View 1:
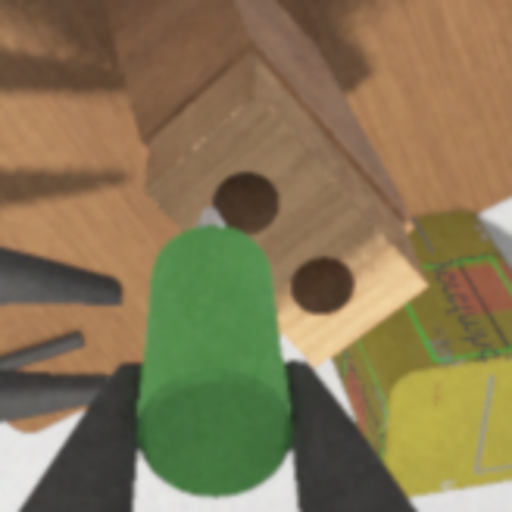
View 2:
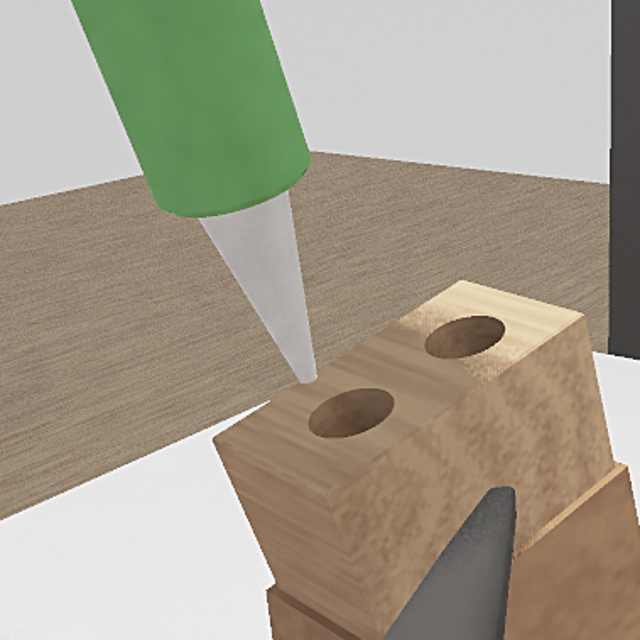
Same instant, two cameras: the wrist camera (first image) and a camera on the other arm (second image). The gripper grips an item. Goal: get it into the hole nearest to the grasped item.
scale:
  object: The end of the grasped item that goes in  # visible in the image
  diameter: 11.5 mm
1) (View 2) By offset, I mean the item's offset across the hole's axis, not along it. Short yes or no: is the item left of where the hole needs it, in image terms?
Yes
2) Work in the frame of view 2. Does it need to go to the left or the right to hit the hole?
right
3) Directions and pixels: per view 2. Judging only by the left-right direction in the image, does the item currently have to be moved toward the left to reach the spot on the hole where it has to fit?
No
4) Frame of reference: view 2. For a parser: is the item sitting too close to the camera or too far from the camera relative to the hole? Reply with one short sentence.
It is too close to the camera.
